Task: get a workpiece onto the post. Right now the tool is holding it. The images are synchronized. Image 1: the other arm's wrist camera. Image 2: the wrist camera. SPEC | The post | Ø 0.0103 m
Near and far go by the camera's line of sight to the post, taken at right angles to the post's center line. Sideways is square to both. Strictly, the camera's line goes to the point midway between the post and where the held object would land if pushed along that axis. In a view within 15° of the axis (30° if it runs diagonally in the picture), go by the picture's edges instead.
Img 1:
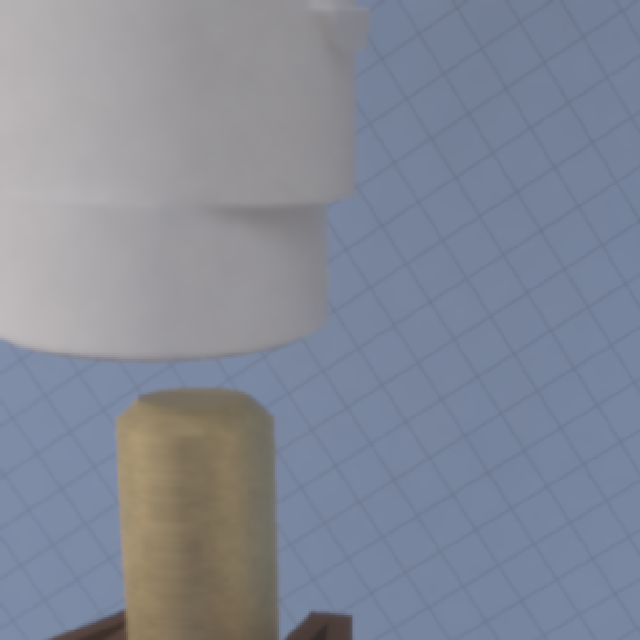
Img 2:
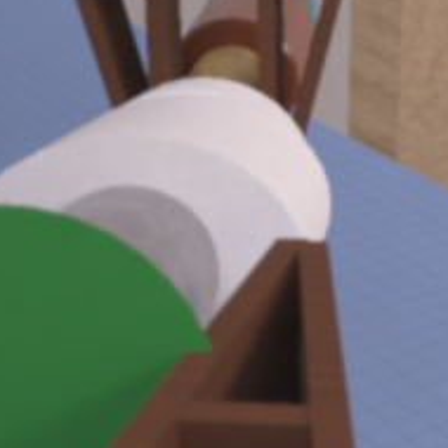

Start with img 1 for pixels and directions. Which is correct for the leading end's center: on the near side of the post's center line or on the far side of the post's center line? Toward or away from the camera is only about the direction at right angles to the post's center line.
far side

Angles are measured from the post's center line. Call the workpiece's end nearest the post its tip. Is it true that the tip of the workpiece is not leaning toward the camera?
Yes

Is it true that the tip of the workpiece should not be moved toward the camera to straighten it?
No
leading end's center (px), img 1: (164, 316)
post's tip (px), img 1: (195, 397)
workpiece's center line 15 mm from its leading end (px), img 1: (148, 83)
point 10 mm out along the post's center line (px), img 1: (189, 250)
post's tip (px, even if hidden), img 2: (191, 170)
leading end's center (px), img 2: (204, 186)
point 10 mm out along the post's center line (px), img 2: (177, 202)
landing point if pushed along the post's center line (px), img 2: (211, 170)
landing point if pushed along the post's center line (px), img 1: (167, 396)
